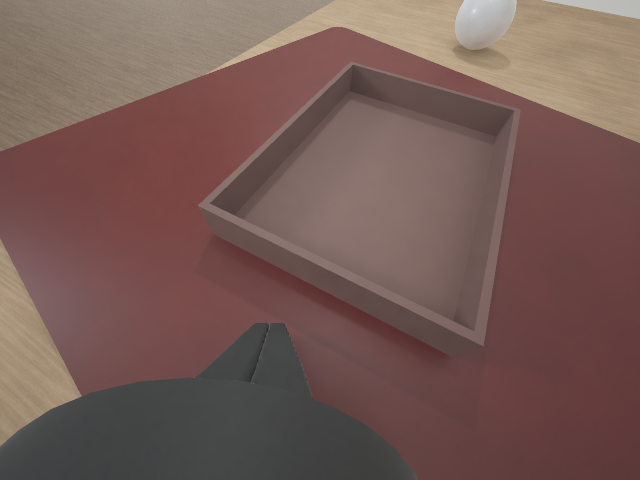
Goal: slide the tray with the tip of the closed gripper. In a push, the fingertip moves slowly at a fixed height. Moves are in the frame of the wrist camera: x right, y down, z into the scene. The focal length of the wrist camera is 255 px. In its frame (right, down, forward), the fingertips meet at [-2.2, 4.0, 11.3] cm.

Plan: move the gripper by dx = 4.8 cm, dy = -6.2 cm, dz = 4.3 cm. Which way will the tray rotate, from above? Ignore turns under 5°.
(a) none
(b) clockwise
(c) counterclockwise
a
